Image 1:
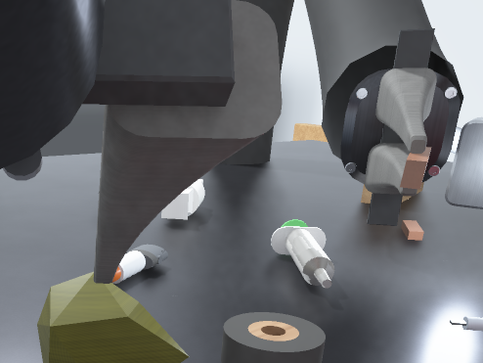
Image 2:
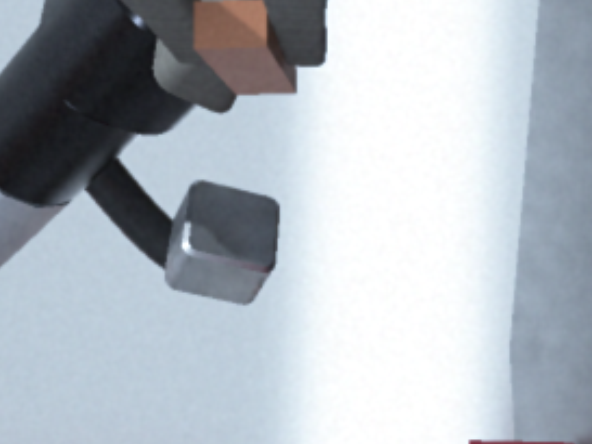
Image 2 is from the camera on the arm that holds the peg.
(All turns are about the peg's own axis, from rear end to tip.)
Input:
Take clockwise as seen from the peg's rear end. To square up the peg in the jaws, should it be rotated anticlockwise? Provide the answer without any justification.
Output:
No
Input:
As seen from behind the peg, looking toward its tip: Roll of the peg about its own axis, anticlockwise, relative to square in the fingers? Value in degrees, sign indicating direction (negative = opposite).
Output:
3
